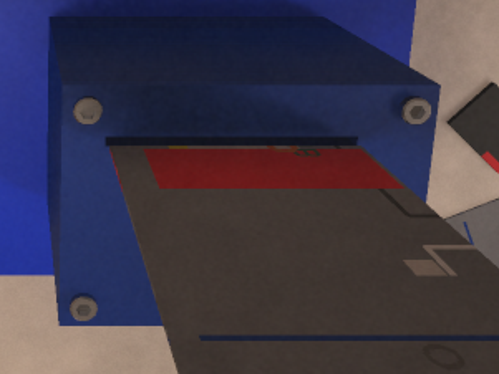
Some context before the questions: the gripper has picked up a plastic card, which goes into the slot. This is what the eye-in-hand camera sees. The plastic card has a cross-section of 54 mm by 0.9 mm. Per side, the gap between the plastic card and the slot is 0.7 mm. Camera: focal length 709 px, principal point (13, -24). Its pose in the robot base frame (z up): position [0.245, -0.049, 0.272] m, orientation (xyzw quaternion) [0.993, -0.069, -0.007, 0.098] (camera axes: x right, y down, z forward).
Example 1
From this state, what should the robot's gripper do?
It's lined up and straight, so slide it straight in.
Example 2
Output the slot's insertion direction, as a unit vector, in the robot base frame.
[0.00, 0.00, -1.00]
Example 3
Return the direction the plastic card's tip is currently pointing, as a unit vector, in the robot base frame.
[0.00, 0.00, -1.00]
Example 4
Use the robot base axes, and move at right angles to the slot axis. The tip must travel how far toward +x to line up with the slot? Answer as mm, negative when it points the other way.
0.2
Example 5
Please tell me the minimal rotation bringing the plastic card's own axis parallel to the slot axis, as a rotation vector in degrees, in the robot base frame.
[0, 0, 0]
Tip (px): (234, 147)
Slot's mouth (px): (231, 141)
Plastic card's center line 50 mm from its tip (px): (340, 295)
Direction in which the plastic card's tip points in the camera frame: [0.00, -0.20, 0.98]
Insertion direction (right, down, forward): [0.00, -0.20, 0.98]
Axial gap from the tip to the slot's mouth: 3.3 mm
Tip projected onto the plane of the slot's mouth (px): (230, 140)
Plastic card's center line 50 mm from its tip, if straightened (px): (340, 295)
